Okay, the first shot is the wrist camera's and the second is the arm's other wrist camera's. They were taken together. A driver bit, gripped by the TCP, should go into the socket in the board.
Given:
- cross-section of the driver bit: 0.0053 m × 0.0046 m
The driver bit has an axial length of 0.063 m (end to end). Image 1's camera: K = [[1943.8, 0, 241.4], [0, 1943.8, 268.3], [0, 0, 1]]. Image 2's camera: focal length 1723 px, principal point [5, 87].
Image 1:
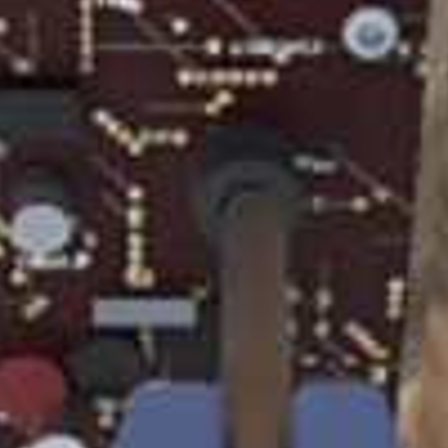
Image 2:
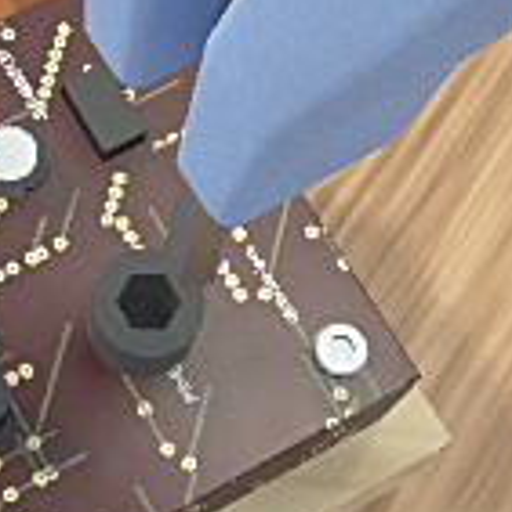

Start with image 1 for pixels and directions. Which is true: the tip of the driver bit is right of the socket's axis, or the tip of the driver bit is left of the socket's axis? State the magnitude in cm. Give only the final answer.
0.05 cm right
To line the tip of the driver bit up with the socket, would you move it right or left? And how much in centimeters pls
0.05 cm left
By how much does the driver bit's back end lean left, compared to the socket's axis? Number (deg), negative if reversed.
2
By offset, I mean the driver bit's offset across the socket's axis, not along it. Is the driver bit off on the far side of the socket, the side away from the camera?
No
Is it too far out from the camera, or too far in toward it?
Too far in toward the camera, 3.5 mm.
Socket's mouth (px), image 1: [249, 208]
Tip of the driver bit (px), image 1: [254, 208]
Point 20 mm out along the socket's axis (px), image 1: [259, 331]
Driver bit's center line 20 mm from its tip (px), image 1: [255, 335]
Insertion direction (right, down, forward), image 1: [-0.04, -0.53, 0.85]
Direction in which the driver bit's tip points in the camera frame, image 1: [0.00, -0.52, 0.86]
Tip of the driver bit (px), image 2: [191, 262]
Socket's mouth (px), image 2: [148, 301]
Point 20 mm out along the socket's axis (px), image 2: [171, 227]
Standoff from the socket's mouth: 0.62 cm
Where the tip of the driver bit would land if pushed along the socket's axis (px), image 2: [183, 283]
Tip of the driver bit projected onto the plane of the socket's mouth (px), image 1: [251, 173]
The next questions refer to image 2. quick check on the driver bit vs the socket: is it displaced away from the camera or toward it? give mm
away from the camera, 2.6 mm
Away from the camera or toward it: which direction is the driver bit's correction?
Toward the camera.
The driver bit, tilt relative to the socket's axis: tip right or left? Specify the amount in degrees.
1° right
